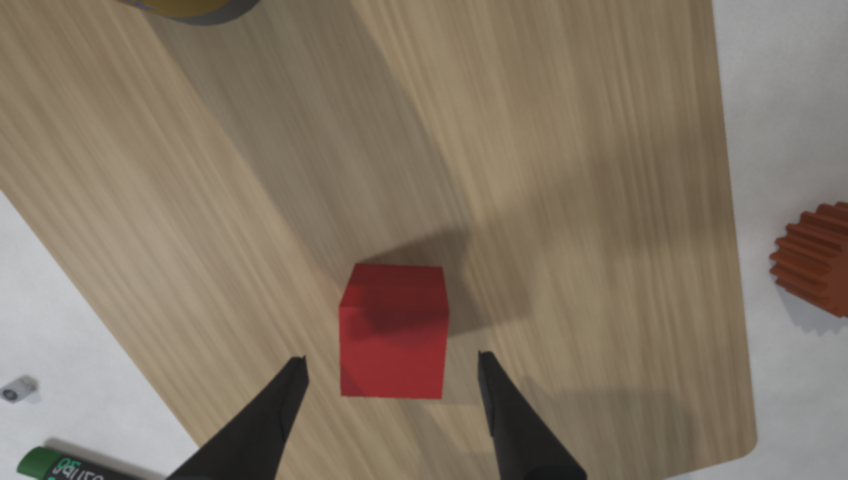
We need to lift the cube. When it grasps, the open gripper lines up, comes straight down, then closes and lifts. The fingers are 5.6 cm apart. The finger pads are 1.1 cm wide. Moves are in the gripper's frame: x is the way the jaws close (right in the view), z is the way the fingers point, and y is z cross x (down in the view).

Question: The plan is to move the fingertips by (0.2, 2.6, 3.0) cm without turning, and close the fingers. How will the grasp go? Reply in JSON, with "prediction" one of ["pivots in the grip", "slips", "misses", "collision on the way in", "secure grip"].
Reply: {"prediction": "secure grip"}

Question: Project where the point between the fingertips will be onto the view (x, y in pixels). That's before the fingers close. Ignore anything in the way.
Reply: (405, 371)

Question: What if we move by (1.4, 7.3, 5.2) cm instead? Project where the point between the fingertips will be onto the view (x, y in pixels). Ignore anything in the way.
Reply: (432, 417)

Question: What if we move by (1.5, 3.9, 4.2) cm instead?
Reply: (433, 376)
